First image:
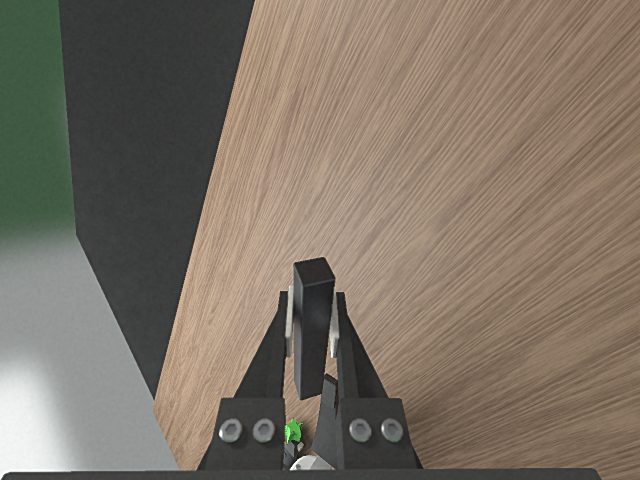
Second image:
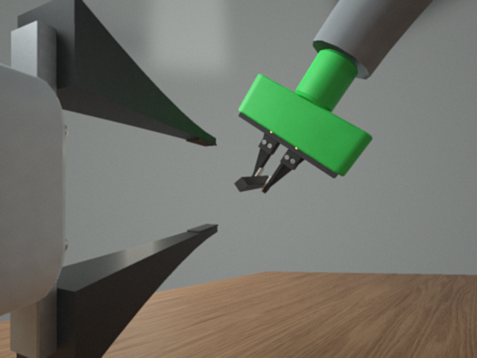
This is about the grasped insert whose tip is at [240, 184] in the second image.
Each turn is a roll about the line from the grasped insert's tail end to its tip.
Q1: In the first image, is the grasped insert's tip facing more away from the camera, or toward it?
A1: away
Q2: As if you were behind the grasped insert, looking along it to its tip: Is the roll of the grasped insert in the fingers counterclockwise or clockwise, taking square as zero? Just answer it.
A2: counterclockwise
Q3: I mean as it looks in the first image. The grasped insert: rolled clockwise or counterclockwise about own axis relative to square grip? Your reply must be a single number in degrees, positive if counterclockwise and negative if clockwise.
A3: 18
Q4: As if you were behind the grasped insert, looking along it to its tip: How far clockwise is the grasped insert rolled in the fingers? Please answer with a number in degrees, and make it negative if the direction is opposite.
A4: -18
